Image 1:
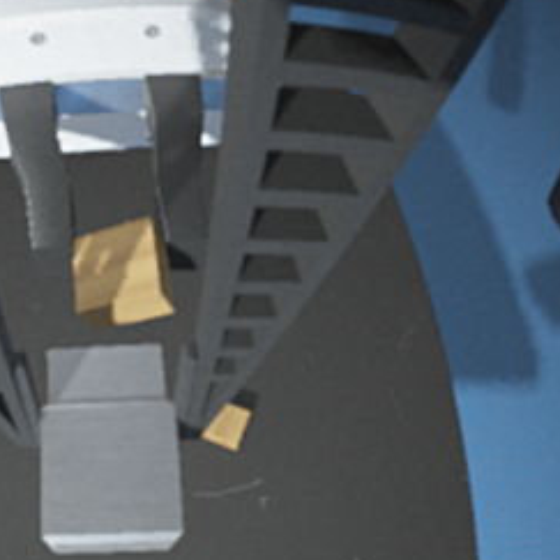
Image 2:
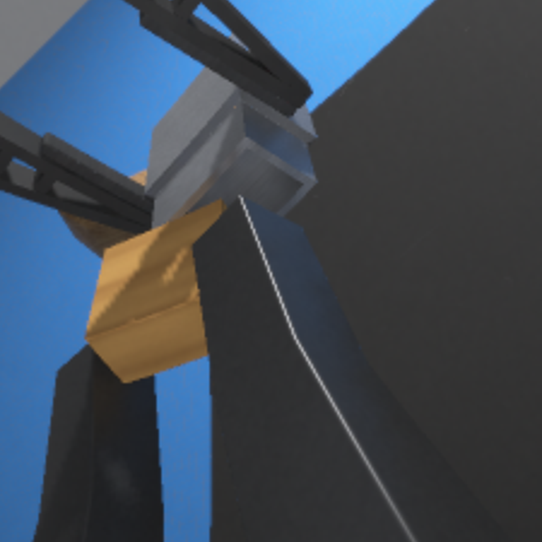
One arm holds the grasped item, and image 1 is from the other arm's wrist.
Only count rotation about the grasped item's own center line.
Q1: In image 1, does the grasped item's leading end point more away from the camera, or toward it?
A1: toward
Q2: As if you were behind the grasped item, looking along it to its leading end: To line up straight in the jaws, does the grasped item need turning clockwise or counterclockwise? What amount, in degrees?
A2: counterclockwise, 23°
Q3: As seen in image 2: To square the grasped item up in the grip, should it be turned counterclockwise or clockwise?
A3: counterclockwise
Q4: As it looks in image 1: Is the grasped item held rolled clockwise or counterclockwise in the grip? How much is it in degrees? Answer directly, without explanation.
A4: counterclockwise, 23°
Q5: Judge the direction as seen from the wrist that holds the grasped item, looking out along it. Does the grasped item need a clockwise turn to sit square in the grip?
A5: no
